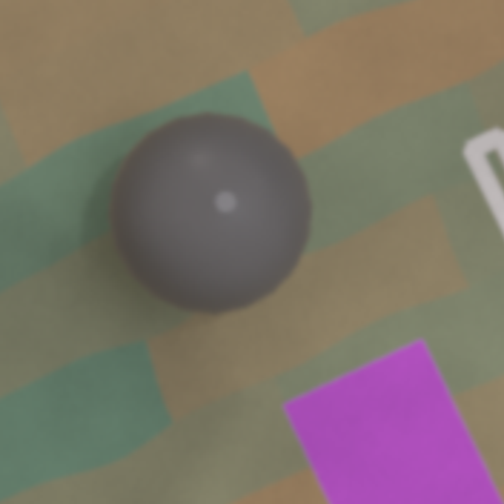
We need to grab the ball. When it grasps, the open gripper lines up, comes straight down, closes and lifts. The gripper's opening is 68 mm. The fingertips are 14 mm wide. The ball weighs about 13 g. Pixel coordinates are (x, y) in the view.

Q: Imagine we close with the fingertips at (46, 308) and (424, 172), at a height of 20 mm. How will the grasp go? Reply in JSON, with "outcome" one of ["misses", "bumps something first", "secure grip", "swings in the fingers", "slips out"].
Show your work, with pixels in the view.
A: Way in: clear.
The fingers overlap it by 14 mm from their tips.
Width at the pads: 33 mm
Once gripped, the pads press on it about 15° from head-on.
Weight: about 13 g
Center of mass: (209, 213), 6 mm horizontally from the middle of where it's gripped
The pads can hold that.
Answer: {"outcome": "secure grip"}
